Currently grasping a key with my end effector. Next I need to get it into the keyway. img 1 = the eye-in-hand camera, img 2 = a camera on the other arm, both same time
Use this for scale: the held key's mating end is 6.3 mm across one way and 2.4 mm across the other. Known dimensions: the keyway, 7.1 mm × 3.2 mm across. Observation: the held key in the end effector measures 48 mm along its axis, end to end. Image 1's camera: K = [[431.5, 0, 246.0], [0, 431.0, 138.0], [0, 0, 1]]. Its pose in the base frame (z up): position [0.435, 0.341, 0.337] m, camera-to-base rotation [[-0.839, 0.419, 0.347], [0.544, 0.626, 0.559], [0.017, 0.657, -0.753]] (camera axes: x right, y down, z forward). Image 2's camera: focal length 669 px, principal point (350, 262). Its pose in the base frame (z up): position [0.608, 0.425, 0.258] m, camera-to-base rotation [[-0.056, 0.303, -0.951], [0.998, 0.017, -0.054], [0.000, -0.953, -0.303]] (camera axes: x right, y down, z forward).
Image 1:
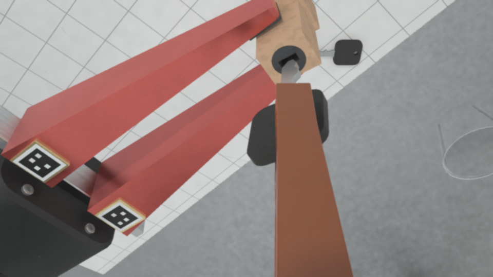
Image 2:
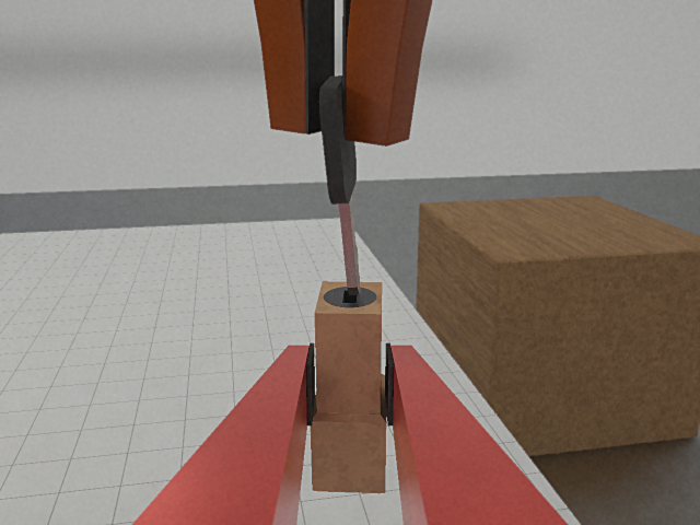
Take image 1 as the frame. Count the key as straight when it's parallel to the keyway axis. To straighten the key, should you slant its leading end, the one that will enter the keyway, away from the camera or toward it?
toward
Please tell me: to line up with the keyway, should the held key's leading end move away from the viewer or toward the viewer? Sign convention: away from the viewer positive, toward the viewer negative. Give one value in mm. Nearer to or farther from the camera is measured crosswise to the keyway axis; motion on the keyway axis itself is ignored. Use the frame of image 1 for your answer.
-1
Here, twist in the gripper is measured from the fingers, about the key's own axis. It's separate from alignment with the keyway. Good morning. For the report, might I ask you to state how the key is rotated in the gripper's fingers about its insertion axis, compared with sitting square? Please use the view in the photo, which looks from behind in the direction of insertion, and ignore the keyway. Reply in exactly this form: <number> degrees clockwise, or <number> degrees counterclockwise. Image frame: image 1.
29 degrees counterclockwise
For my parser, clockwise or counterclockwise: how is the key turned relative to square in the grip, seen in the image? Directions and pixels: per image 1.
counterclockwise
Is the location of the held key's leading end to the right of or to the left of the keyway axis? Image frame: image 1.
Right
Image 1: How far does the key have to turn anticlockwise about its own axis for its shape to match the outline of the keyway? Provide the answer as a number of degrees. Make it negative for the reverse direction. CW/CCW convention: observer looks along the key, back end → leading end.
3
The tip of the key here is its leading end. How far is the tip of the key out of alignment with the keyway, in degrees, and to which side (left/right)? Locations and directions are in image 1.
5 degrees, right
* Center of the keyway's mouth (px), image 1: (288, 60)
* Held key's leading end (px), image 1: (292, 63)
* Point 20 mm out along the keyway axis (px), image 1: (291, 94)
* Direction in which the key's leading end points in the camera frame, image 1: [0.11, -0.64, 0.76]
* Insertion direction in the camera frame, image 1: [0.03, -0.67, 0.74]
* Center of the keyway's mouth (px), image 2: (350, 296)
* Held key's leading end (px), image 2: (354, 293)
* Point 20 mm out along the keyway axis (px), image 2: (349, 213)
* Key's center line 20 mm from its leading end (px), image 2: (346, 211)
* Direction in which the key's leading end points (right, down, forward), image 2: [0.09, 0.92, 0.39]
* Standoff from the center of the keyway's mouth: 1 mm
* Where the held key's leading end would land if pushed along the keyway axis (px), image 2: (354, 295)
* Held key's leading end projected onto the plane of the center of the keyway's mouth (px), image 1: (291, 62)
